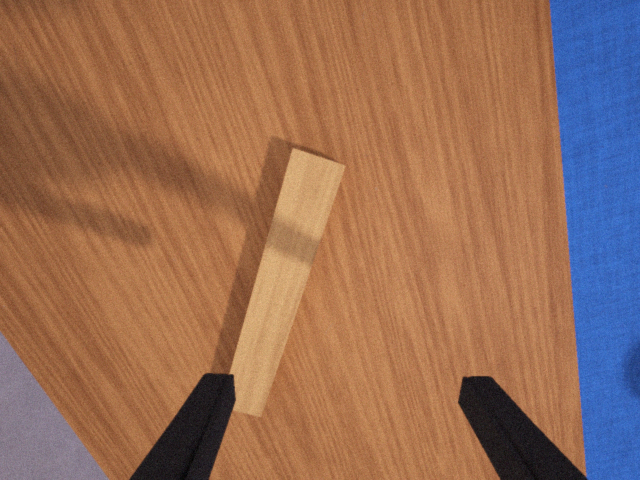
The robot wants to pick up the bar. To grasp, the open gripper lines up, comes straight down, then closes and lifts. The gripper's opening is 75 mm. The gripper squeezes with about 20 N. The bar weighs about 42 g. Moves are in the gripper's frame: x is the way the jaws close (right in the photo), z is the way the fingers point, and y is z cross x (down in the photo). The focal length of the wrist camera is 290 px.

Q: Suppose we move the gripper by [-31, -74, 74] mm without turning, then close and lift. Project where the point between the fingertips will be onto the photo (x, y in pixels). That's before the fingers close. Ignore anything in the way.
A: [278, 155]

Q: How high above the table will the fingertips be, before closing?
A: 7 mm

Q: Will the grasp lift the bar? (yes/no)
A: yes

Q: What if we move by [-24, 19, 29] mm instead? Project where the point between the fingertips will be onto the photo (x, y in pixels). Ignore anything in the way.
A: [285, 372]

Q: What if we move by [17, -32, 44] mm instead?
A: [380, 255]
